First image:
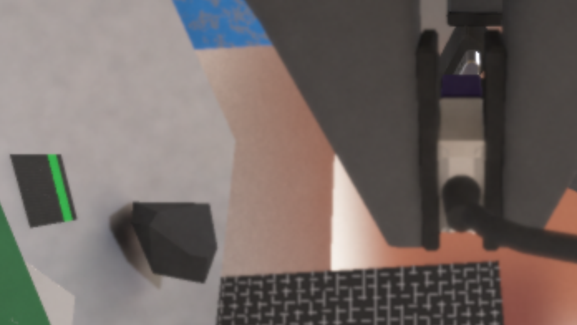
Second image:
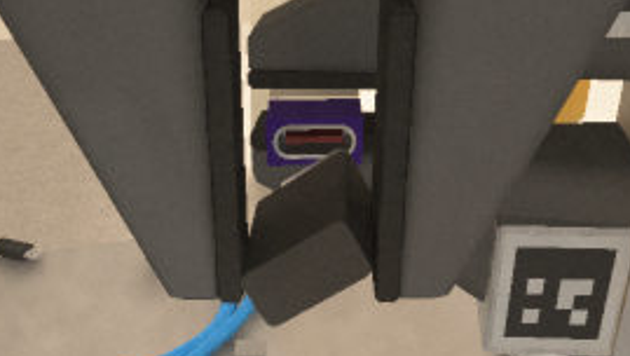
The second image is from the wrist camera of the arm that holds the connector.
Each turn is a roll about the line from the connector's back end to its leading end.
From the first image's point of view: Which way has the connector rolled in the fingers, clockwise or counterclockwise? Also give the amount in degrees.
clockwise, 31°
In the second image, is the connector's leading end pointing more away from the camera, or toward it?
away
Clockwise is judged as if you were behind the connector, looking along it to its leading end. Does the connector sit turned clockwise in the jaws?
no
